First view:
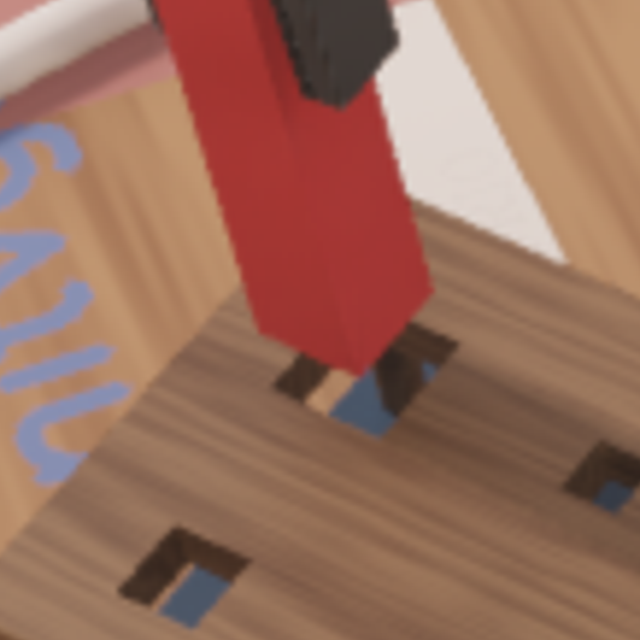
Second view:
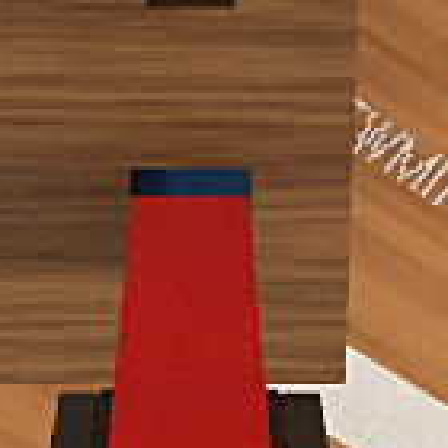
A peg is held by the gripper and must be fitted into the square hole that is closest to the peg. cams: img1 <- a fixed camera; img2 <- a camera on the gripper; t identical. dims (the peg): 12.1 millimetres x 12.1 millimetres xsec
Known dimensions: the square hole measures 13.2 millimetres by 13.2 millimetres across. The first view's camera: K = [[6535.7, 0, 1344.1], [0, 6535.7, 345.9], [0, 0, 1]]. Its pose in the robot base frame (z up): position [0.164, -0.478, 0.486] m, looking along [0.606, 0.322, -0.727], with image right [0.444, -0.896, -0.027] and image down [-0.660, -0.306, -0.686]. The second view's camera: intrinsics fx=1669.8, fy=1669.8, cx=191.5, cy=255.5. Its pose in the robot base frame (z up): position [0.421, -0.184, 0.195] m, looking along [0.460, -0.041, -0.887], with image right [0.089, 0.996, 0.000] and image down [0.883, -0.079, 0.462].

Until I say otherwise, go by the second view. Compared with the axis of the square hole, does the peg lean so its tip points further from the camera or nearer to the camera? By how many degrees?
0.4° nearer
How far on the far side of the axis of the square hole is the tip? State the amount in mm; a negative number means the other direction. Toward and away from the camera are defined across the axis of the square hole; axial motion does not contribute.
0
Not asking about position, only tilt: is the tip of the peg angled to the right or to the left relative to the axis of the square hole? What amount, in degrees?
0.0°
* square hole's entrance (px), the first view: (365, 365)
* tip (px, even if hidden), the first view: (347, 316)
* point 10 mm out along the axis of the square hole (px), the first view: (345, 299)
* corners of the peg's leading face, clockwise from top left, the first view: (336, 257), (426, 298), (358, 376), (268, 334)
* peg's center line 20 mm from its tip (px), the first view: (307, 179)
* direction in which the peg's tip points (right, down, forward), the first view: [0.07, 0.63, 0.77]
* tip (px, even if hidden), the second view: (190, 248)
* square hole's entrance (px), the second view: (190, 224)
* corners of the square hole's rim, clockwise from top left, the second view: (129, 167), (251, 167), (250, 280), (130, 280)
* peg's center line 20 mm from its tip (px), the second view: (190, 330)
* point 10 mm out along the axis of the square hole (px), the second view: (190, 260)
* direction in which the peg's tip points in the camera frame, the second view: [0.00, -0.39, 0.92]
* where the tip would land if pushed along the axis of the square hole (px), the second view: (190, 221)
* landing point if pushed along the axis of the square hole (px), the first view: (363, 368)
